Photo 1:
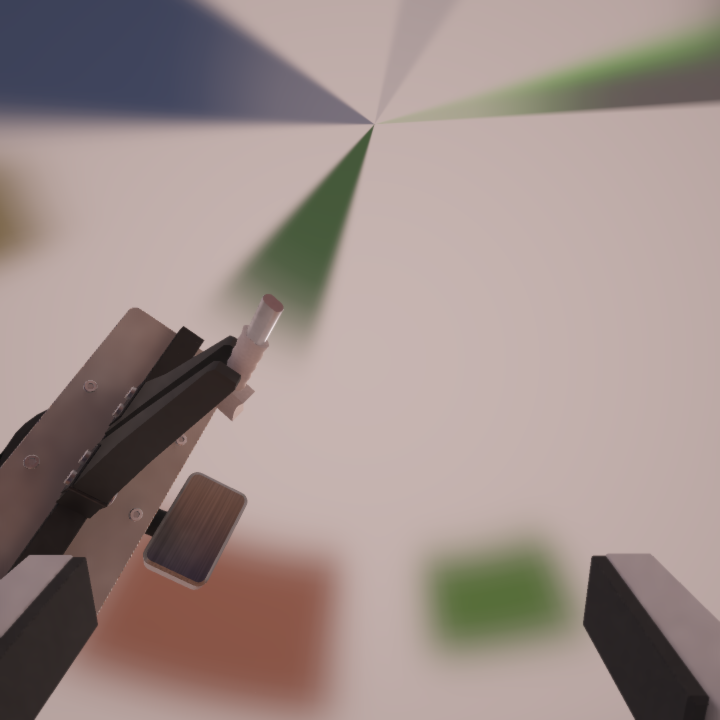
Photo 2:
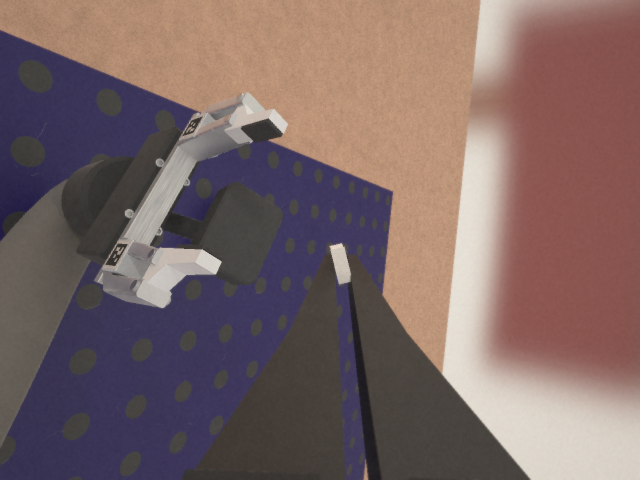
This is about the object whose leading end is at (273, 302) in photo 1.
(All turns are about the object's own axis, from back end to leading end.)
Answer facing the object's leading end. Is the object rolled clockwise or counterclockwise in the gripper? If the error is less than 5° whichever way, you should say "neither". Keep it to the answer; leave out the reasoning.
clockwise
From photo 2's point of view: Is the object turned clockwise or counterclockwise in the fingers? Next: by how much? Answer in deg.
16° counterclockwise
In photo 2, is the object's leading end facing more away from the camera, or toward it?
away
